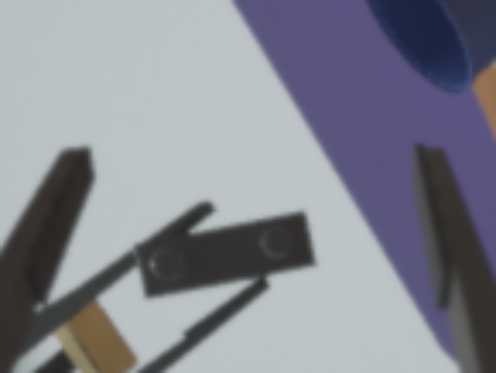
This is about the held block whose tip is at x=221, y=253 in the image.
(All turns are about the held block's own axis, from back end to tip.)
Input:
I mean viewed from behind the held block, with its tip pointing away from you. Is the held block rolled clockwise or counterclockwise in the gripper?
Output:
counterclockwise
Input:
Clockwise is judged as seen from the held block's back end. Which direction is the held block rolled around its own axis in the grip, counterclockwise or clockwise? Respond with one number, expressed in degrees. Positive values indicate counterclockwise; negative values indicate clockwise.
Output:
24
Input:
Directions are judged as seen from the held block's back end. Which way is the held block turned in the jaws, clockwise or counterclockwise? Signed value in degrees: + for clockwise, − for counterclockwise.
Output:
-24
